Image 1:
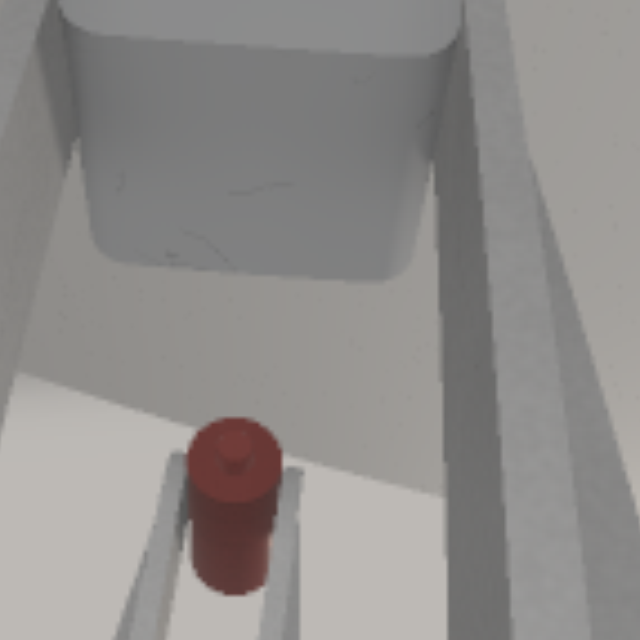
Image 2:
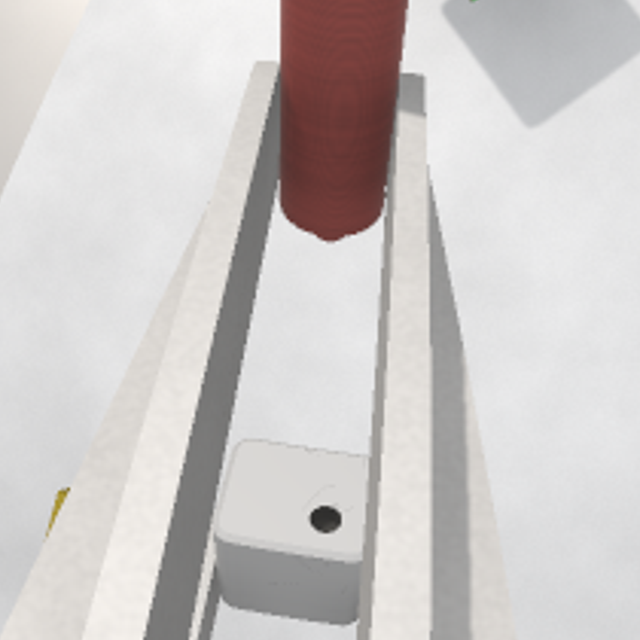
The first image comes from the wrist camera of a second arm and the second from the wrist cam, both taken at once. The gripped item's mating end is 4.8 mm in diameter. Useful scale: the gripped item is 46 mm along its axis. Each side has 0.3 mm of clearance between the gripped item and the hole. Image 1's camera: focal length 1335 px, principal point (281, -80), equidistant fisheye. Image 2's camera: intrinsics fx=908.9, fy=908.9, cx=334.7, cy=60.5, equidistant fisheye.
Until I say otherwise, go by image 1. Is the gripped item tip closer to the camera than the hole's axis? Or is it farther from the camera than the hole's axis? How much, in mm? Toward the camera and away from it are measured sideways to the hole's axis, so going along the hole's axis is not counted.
5.2 mm farther
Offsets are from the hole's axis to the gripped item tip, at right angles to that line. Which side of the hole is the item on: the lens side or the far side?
the far side
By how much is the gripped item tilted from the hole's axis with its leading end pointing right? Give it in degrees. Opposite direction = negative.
0
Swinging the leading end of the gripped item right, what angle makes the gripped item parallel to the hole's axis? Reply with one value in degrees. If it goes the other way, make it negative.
0
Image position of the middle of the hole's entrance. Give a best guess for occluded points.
(196, 207)
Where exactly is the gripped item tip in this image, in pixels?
(234, 445)
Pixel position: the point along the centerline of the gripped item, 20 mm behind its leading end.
(234, 499)
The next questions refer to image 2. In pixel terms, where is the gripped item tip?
(329, 229)
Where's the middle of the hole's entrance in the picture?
(325, 519)
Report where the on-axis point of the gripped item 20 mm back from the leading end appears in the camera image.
(338, 102)
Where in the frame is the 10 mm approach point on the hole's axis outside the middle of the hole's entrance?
(328, 491)
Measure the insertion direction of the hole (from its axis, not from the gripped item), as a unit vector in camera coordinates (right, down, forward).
[-0.05, 0.84, 0.53]
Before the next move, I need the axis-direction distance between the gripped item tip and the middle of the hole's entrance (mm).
65.3
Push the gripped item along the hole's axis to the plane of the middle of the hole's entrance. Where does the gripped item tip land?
(312, 491)
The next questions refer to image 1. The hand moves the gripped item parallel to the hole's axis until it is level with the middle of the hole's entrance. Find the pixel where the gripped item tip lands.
(237, 161)
